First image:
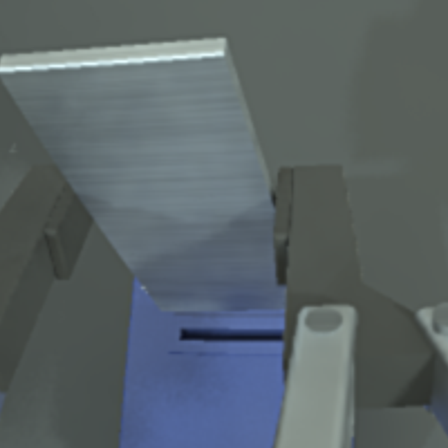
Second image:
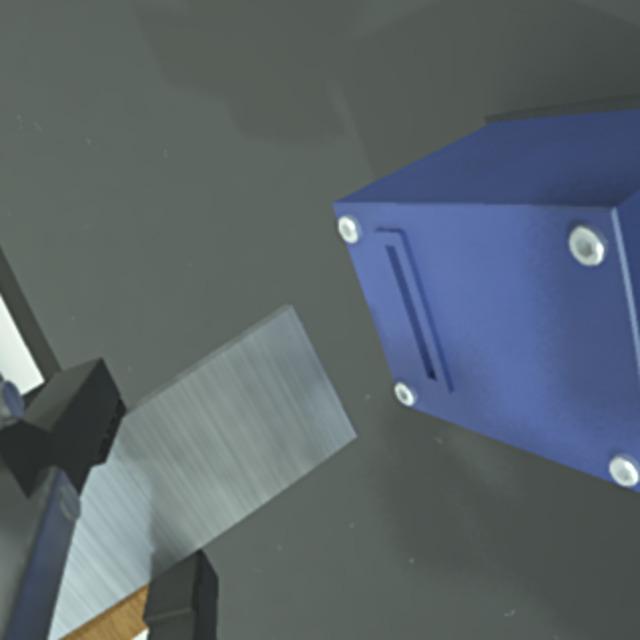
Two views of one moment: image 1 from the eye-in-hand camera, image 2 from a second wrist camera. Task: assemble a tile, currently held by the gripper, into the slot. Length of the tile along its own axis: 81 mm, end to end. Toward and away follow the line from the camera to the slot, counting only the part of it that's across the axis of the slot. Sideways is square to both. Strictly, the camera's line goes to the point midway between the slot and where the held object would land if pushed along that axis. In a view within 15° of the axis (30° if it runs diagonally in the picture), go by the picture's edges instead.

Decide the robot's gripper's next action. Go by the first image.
Tilt the tile's back end 3 degrees right and 6 degrees towards the camera, pivoting on its leading end. Then slide it straight in.
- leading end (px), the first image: (234, 305)
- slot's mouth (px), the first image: (246, 335)
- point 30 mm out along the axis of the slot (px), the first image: (230, 294)
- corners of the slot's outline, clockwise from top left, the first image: (180, 327), (314, 328), (314, 341), (179, 340)
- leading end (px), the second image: (323, 372)
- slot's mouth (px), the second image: (412, 315)
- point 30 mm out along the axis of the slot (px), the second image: (297, 388)
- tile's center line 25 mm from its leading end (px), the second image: (217, 446)
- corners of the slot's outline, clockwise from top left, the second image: (384, 245), (394, 245), (437, 380), (427, 377)
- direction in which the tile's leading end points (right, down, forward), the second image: [0.81, -0.52, 0.25]
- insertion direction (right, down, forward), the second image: [0.82, -0.45, 0.35]
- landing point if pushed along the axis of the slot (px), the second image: (413, 315)
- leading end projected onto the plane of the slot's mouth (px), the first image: (246, 336)

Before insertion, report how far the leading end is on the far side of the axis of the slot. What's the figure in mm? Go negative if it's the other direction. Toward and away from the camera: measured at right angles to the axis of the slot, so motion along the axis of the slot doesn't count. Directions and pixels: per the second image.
-0.2
